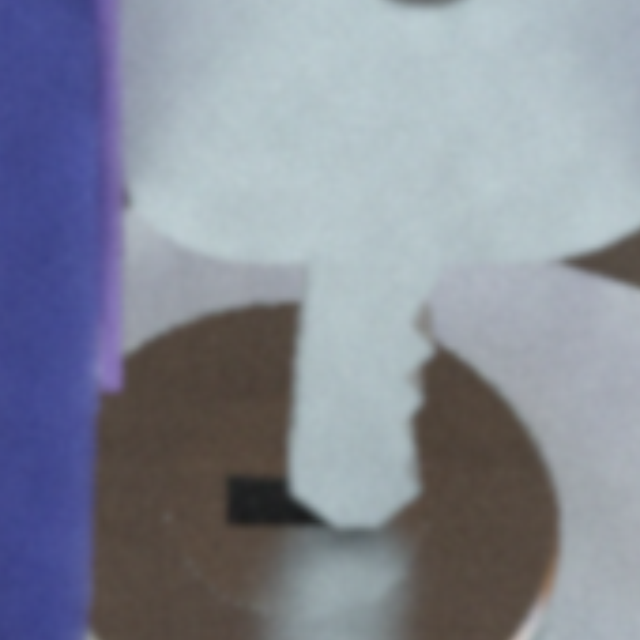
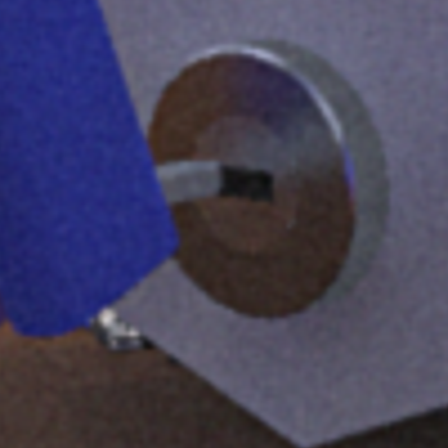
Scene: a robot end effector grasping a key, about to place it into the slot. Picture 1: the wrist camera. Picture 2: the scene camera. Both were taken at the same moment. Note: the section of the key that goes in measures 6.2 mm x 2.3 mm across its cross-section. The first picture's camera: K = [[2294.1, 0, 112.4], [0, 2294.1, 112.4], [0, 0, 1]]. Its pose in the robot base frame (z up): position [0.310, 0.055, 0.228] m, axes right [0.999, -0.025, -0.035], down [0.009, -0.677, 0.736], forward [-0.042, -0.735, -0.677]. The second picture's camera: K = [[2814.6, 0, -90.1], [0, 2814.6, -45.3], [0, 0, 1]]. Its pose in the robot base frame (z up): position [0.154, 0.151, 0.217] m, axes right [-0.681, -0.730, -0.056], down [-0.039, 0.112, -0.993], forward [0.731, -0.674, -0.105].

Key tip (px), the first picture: x=355, y=504
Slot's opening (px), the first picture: x=297, y=501
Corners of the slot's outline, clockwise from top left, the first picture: x=225, y=475, x=369, y=477, x=371, y=528, x=225, y=526
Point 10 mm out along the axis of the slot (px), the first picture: x=305, y=373
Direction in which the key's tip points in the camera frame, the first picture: [0.02, 0.65, 0.76]
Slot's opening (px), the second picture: x=243, y=183
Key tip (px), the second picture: x=213, y=174
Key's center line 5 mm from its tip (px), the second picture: x=175, y=181
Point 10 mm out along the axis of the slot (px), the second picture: x=167, y=203
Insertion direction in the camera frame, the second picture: [0.73, -0.11, 0.67]
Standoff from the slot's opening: 1.1 mm
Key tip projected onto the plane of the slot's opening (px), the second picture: x=221, y=171
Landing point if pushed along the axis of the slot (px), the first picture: x=353, y=517
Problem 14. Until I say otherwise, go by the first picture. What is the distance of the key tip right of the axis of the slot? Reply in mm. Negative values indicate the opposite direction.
2.6
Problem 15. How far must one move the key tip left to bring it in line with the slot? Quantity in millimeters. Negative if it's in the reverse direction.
2.6
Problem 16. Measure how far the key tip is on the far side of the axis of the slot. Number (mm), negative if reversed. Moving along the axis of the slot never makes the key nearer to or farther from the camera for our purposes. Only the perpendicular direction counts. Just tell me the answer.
-0.6
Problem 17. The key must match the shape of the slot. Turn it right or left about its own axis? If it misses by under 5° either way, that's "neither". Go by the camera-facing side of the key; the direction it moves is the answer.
neither
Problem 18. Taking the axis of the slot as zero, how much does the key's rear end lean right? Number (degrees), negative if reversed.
1
